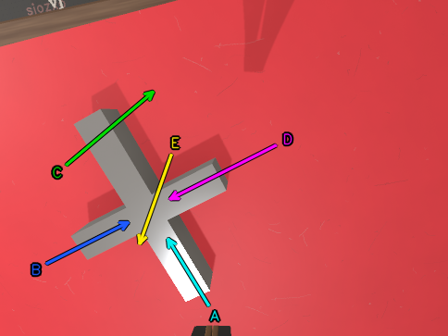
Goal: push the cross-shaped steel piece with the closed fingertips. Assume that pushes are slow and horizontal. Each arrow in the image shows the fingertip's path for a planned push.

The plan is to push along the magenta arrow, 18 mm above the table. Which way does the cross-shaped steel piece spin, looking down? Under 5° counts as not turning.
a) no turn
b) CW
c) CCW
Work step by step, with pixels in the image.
The push goes from (275, 145) to (170, 198).
In the image, it goes mostly left.
The center of mass is at (152, 207).
The push's line passes through the center of mass.
Pushing left, through the center of mass, slides it with almost no turn.
Answer: a
